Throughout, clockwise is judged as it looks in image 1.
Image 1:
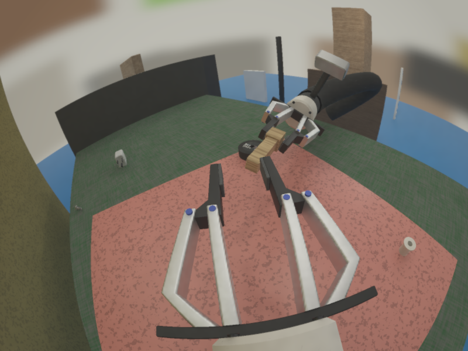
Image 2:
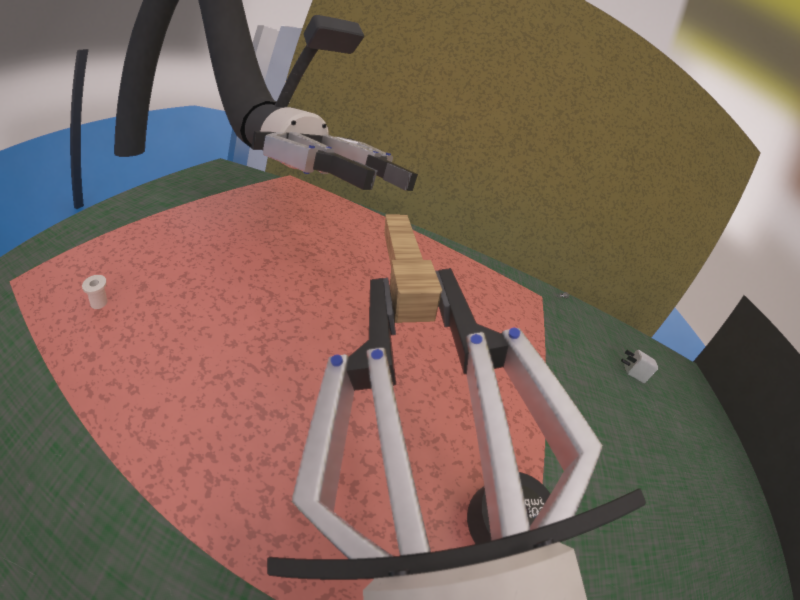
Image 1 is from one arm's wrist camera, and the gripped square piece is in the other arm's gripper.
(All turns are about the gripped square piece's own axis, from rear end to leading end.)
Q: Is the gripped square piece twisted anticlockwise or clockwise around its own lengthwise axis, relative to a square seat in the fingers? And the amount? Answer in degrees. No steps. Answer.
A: Anticlockwise, 11°
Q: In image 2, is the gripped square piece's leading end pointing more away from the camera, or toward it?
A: Away
